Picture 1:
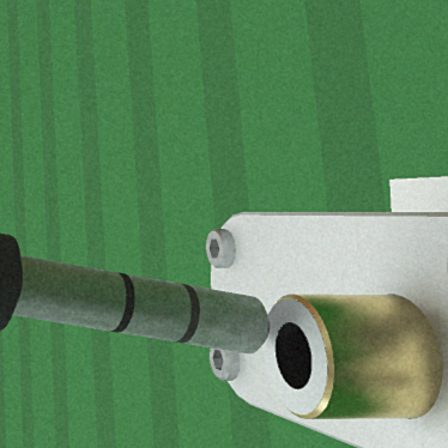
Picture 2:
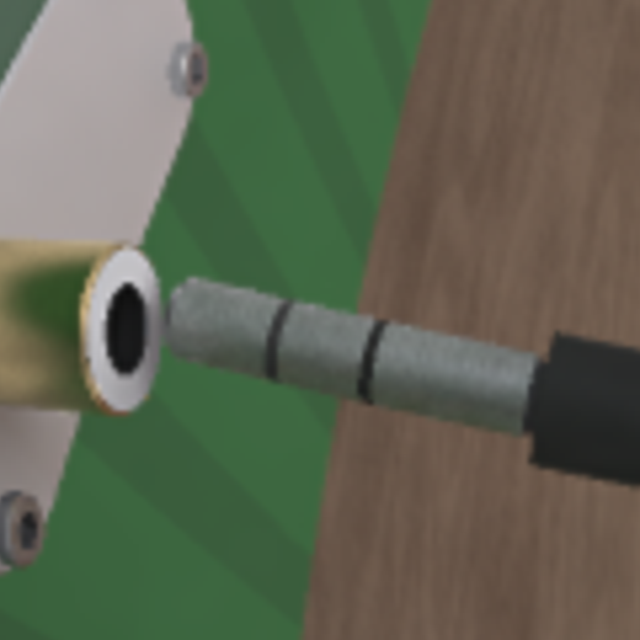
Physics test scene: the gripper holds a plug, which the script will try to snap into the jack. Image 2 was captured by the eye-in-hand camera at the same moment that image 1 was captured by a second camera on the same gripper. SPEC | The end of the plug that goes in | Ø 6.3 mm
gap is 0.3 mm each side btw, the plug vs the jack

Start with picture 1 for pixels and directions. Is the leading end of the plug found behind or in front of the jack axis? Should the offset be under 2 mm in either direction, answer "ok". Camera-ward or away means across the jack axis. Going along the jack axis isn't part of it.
Behind
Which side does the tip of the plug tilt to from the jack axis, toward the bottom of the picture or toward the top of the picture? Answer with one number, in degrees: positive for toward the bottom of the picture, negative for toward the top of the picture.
+8
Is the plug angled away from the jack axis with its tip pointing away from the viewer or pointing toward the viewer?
Away
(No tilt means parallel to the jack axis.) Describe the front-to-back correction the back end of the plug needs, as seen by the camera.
Leaning away from the camera
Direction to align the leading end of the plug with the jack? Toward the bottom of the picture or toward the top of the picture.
Down
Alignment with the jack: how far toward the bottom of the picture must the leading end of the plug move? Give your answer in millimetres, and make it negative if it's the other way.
+3.1
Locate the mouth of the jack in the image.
[293, 355]
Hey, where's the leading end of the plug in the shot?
[257, 326]
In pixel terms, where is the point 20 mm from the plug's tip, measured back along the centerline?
[90, 297]
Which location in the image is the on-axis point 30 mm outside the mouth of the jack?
[20, 355]
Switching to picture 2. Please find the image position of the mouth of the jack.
[126, 329]
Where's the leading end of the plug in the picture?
[174, 315]
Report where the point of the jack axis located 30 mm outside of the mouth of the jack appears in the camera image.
[505, 349]
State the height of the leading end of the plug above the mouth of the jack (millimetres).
2.1
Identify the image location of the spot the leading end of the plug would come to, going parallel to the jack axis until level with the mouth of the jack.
[151, 314]
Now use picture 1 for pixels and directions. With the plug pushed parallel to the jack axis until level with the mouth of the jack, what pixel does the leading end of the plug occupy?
[275, 326]
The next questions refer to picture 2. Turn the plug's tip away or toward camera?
away
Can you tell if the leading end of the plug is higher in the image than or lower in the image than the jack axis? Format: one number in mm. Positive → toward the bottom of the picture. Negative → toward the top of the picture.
-1.3
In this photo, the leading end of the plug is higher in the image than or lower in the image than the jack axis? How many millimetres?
1.3 mm higher
